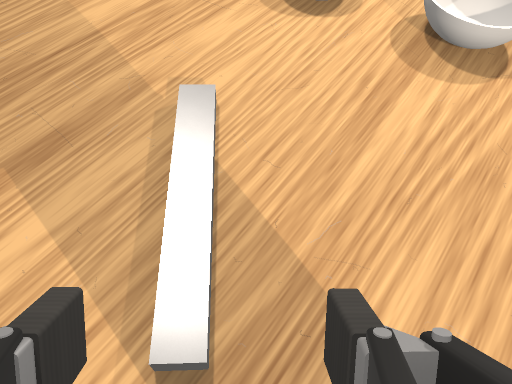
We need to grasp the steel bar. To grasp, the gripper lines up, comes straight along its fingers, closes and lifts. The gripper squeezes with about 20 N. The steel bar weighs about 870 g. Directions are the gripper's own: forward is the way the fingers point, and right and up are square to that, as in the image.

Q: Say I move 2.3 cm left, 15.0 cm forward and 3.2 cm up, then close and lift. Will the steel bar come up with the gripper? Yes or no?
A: Yes

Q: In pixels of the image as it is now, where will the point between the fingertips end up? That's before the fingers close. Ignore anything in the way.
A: [191, 172]

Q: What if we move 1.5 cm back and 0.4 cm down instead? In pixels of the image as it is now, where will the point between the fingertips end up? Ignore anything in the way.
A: [202, 364]

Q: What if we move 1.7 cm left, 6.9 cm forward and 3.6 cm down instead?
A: [183, 322]

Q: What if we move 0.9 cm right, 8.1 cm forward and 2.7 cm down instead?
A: [235, 295]

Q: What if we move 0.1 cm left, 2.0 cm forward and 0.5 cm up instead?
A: [209, 286]

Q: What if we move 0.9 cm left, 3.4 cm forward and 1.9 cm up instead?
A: [191, 239]

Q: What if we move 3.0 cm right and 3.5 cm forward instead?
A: [286, 283]

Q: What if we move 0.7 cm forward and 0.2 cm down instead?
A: [208, 320]
